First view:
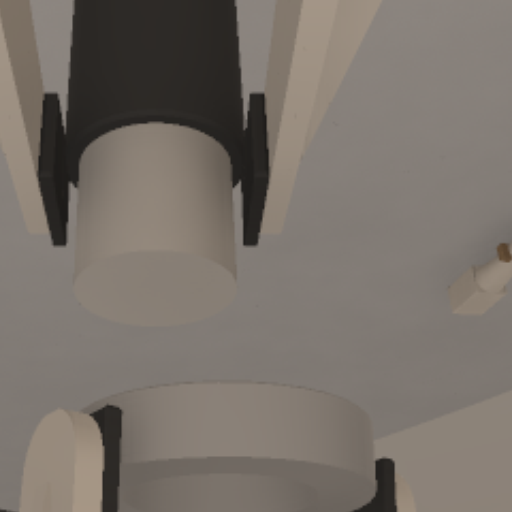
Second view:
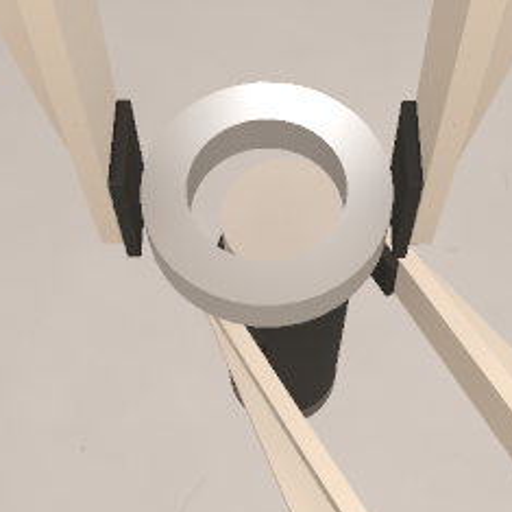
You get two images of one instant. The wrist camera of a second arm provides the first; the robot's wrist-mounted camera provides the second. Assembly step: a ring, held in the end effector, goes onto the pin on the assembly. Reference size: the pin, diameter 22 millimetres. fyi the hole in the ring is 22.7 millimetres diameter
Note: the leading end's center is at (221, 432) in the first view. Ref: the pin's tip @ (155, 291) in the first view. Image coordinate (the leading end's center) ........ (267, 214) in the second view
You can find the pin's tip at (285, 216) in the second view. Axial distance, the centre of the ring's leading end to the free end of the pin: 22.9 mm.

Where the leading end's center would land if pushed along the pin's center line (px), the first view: (215, 264)
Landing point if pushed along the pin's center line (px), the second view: (268, 271)
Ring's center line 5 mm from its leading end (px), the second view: (266, 198)

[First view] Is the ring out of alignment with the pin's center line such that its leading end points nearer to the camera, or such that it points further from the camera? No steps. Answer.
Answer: Nearer

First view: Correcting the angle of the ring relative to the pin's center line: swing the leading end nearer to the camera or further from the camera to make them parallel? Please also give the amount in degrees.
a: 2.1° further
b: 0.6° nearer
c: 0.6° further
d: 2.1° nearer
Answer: a
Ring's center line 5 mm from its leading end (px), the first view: (221, 472)

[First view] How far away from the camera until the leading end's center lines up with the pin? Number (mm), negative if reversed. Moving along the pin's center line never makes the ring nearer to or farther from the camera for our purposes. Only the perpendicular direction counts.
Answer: 7.1

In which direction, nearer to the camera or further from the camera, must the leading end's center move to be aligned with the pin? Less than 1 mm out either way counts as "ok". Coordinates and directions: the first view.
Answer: Further
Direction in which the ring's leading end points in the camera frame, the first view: [0.02, -0.85, 0.53]
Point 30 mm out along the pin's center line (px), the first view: (156, 507)

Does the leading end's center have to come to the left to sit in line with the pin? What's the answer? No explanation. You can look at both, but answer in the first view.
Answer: Yes

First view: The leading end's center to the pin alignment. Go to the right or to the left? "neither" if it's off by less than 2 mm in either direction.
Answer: Left
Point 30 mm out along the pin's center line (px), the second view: (286, 129)
